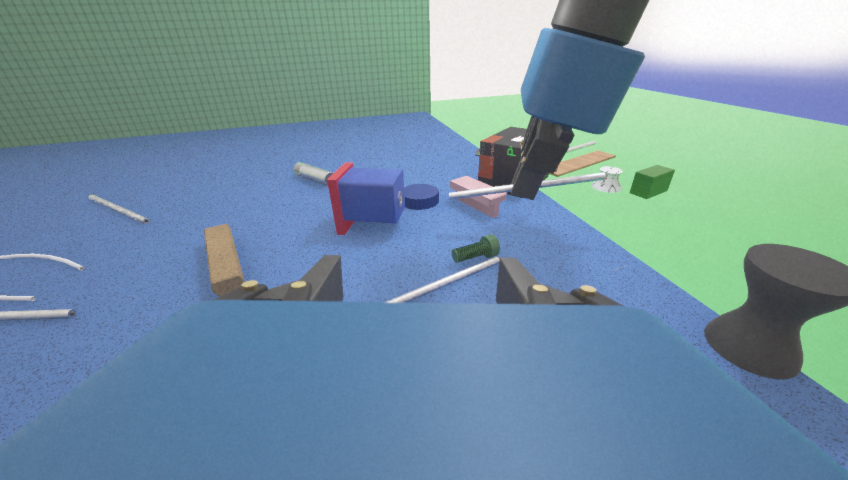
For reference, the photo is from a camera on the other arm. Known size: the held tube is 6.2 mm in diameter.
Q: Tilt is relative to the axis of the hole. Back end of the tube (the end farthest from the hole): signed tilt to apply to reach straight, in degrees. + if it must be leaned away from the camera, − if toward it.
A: 3°
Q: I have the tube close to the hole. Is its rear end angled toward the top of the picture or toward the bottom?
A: Top
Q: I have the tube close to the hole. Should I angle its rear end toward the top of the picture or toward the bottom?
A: Bottom
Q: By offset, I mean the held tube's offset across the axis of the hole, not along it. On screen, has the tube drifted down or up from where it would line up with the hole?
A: Up
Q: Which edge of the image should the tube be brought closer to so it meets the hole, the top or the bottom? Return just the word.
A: bottom
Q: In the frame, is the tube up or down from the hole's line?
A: It's up from the line in the frame.
